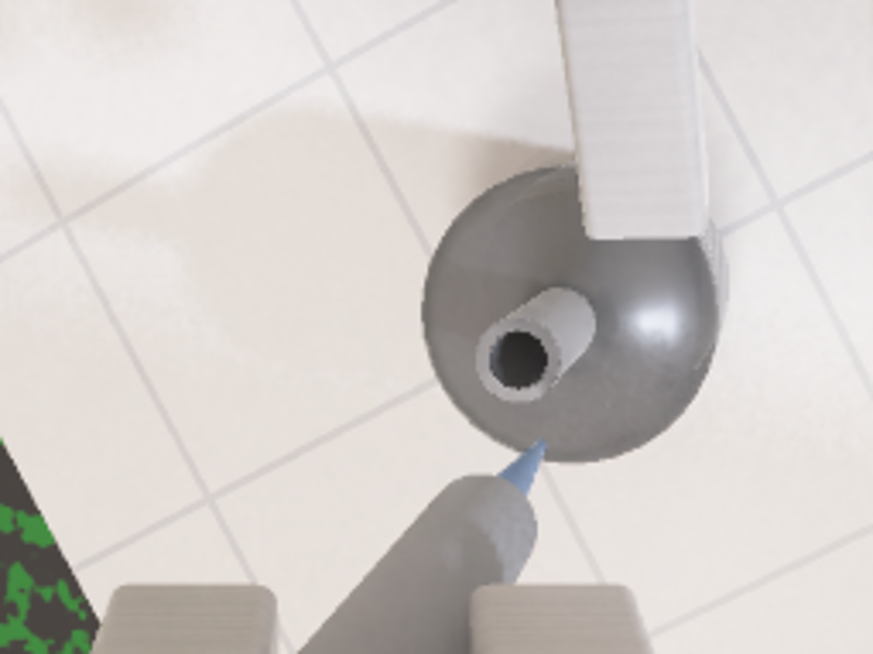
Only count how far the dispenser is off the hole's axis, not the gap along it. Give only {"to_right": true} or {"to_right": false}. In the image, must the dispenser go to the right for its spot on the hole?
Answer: {"to_right": false}

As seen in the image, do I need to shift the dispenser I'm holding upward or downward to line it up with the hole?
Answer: upward

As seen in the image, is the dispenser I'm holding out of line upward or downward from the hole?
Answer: downward
